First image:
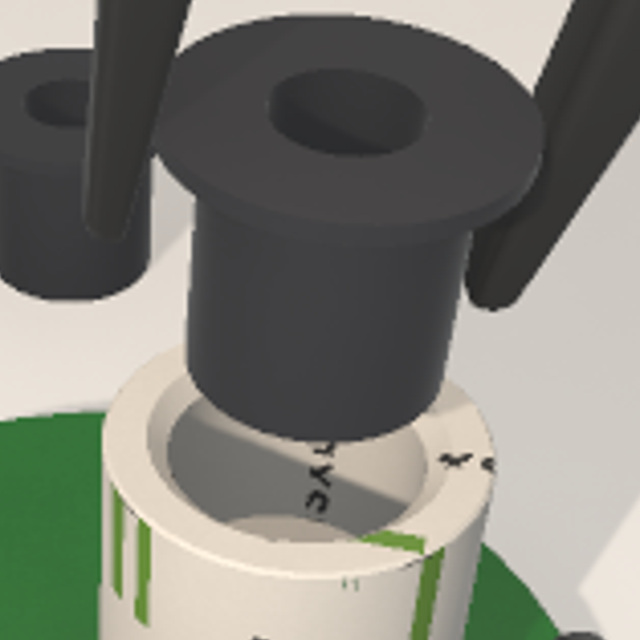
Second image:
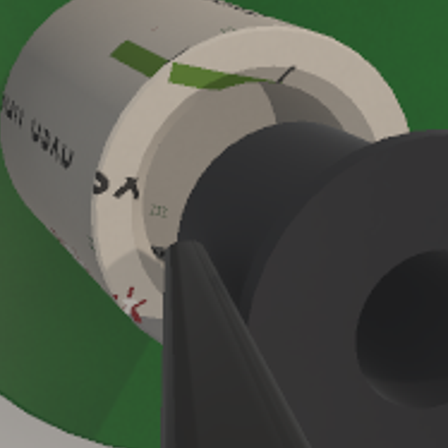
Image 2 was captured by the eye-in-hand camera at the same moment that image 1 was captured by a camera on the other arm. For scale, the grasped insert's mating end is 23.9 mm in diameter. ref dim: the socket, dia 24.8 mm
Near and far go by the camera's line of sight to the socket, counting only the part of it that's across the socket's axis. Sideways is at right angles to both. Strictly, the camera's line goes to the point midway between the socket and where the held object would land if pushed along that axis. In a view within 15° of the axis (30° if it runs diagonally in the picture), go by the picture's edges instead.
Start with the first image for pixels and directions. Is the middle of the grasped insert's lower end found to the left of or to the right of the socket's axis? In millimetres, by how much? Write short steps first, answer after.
Leading end at (313, 357), socket at (298, 438)
Gap along the axis ≈ 8.7 mm
Pushed straight in, it lands at (306, 429)
Its miss has a component of 6.5 px to the right
Scale that way ≈ 10.6 px/mm
Offset = 6.5 / 10.6 = 0.6 mm
Answer: right, 0.6 mm

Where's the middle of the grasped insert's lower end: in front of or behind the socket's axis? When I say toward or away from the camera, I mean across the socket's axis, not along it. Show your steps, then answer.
The first image: leading end at (313, 357), socket at (298, 438)
The second image: leading end at (289, 238), socket at (259, 200)
Let g be the gap along the axis, d the offset away from the first image's camera, and s the offset to the right in the first image
s ≈ 0.6 mm
In the first image it looks 7.6 mm out along the axis: 0.77 g + 0.64 d = 7.6
In the second image it looks 1.6 mm across the axis (down is positive): 0.89 d + 0.46 s = 1.6
Solving: g = 8.6 mm, d = 1.5 mm
Answer: behind

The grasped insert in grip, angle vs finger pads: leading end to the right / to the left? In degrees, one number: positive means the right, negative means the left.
12

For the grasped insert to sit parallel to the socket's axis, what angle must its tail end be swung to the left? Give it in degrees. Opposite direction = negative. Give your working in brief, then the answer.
Leading end at (313, 357)
20 mm back along its center line: (338, 174)
If it were straight, that would be at (333, 170)
The difference has a component of 5.0 px to the right
At about 11.9 px/mm, that's 5.0 / 11.9 = 0.4 mm
Its tail end leans asin(0.4 / 20) = 1° that way, so its leading end points to the left
Answer: 1

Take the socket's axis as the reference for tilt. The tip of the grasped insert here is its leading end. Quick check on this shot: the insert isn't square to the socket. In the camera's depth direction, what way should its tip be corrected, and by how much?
Toward the camera, 2°

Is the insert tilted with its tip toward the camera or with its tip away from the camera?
It's tilted 2° with its tip away from the camera.
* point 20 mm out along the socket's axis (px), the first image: (316, 264)
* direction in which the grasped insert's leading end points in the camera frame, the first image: [-0.03, 0.72, 0.69]
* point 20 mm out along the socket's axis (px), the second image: (353, 261)
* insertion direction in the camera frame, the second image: [-0.24, -0.23, 0.94]
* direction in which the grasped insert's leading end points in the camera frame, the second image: [-0.23, -0.20, 0.95]
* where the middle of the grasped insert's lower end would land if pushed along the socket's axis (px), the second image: (252, 213)

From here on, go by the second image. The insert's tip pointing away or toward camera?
away

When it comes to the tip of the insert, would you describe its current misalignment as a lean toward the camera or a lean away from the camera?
Away
